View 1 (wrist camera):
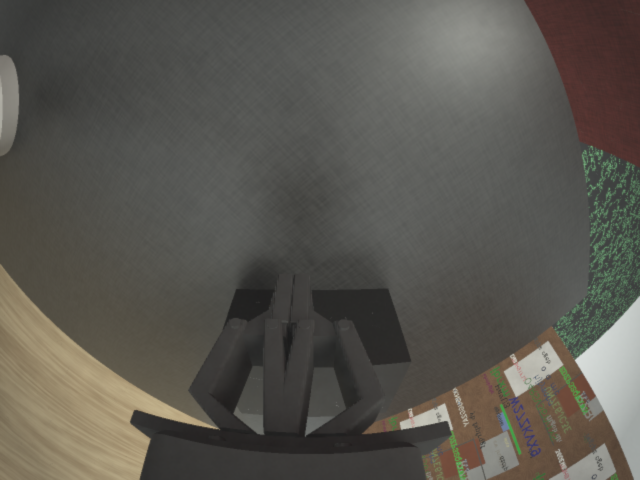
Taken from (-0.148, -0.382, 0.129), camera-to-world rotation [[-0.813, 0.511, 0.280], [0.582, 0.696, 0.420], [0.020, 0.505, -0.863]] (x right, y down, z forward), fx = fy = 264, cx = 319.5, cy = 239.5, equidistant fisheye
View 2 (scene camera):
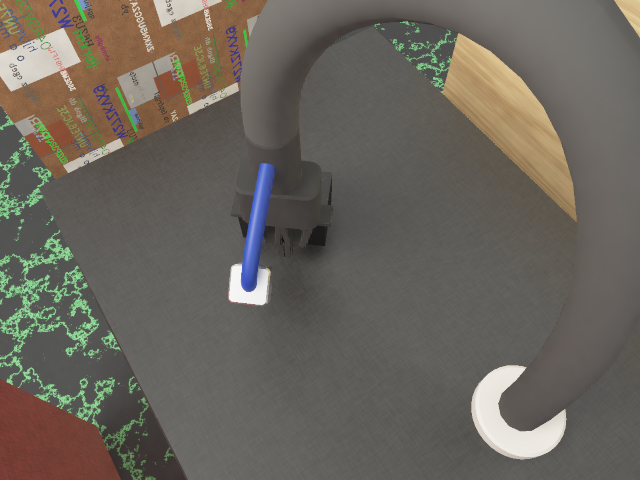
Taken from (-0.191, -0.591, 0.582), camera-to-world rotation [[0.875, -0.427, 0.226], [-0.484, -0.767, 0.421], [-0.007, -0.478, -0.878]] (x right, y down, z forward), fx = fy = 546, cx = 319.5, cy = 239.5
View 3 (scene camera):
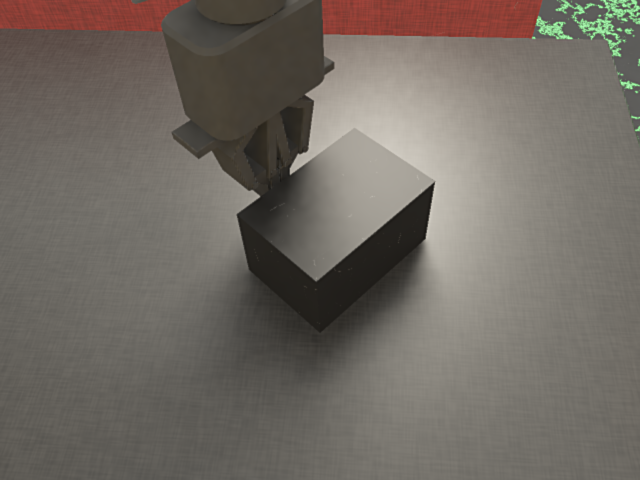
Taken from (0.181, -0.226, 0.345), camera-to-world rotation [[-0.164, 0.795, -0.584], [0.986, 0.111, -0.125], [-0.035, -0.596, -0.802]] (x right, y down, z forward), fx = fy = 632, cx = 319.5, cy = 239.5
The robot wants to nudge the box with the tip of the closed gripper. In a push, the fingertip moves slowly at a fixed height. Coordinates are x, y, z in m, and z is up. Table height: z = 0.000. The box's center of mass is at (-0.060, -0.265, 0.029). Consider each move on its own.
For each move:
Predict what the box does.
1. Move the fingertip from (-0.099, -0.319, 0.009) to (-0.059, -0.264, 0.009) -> It slides along with almost no turn.
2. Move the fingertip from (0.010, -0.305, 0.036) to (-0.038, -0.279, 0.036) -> It slides along with almost no turn.
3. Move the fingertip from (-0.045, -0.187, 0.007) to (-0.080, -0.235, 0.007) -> It slides, and turns counterclockwise by about 20° (seen from above).
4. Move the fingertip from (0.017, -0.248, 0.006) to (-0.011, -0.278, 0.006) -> It slides, and turns clockwise by about 20° (seen from above).
